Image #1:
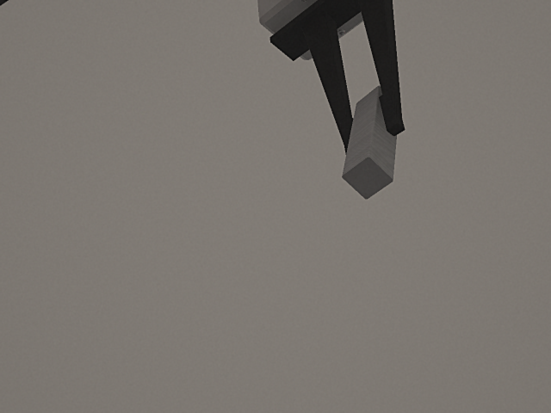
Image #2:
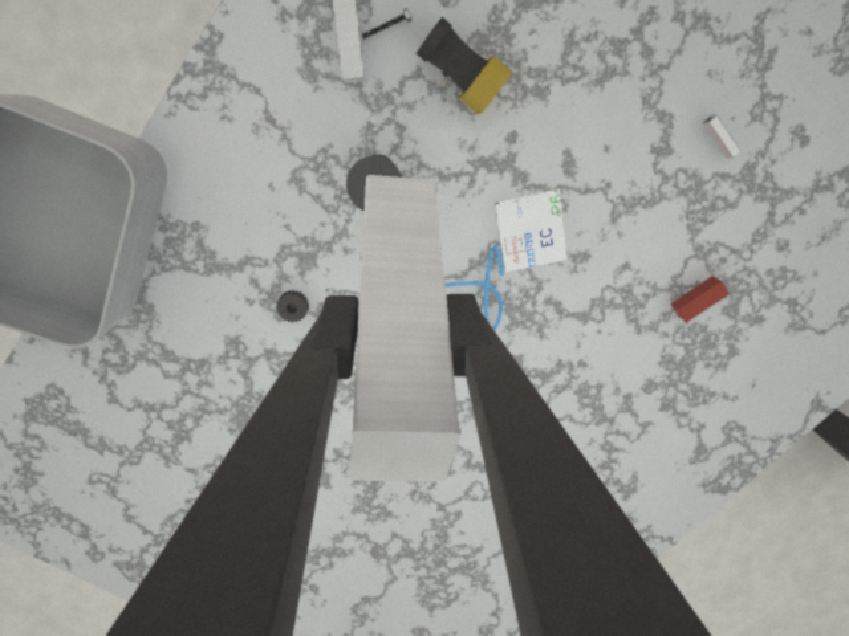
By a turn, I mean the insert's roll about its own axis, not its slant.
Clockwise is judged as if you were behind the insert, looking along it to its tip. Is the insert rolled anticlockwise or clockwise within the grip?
clockwise

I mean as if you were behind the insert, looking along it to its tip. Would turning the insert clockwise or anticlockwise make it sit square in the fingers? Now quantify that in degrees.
6° anticlockwise

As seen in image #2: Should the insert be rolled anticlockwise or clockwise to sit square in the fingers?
anticlockwise

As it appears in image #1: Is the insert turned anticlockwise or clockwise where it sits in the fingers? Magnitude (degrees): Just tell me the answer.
6° anticlockwise
